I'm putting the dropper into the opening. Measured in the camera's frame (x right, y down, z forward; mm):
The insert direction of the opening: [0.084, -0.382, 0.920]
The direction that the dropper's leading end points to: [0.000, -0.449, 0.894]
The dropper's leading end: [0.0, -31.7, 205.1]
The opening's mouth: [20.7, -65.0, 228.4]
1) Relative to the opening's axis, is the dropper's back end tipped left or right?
Right

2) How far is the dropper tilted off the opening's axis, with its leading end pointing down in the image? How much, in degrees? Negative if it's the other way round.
-4

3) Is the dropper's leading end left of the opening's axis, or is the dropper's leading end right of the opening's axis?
Left

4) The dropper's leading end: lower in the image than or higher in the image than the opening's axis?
Lower
